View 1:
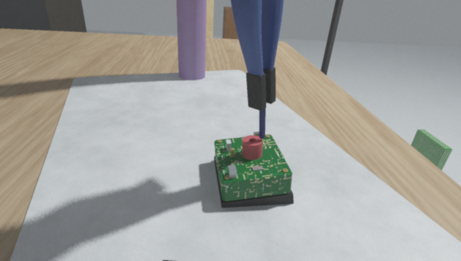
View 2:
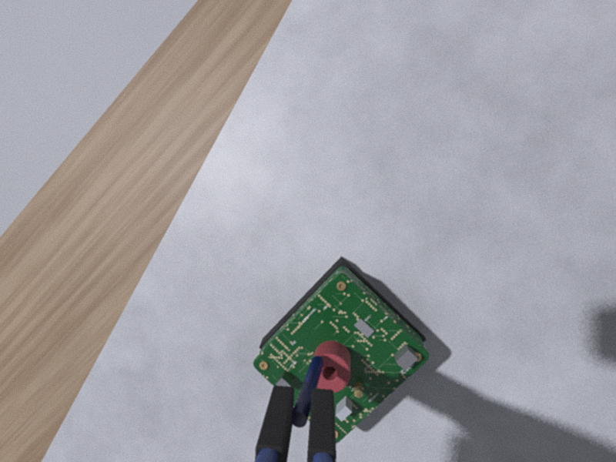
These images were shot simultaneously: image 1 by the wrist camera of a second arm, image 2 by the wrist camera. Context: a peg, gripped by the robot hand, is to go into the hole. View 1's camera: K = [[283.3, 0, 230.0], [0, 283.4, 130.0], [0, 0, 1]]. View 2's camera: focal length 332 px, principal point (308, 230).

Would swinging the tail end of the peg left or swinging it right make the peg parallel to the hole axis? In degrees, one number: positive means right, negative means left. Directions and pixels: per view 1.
0

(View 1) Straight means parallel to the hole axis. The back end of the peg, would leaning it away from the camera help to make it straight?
No

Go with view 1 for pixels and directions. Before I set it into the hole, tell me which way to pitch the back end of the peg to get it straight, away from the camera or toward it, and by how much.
Toward the camera by 4°

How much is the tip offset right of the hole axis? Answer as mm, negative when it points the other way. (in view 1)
+8.8

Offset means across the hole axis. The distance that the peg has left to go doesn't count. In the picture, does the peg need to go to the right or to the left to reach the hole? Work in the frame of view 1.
It needs to go to the left.
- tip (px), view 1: (262, 138)
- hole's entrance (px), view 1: (252, 139)
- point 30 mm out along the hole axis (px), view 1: (252, 109)
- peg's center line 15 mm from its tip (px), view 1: (262, 123)
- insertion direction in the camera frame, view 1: [0.04, 0.87, 0.49]
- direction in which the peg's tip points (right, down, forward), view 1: [0.04, 0.90, 0.43]
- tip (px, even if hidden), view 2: (318, 359)
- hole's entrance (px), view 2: (329, 373)
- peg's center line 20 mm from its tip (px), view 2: (310, 384)
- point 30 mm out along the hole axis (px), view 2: (323, 414)
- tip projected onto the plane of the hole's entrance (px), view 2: (318, 357)
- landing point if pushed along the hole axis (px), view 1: (262, 140)

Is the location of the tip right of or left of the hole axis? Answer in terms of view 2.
left

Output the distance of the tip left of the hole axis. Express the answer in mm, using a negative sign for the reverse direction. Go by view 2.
+6.2
